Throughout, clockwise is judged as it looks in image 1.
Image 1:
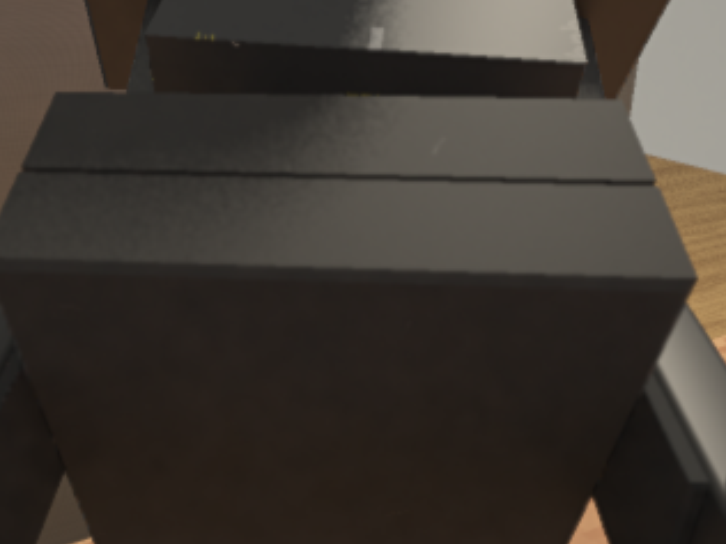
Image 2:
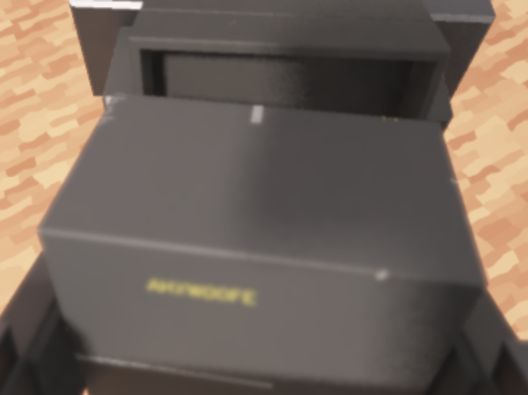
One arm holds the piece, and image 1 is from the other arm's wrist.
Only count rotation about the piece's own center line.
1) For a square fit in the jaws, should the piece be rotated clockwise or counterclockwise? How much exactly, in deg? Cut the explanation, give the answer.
3° clockwise
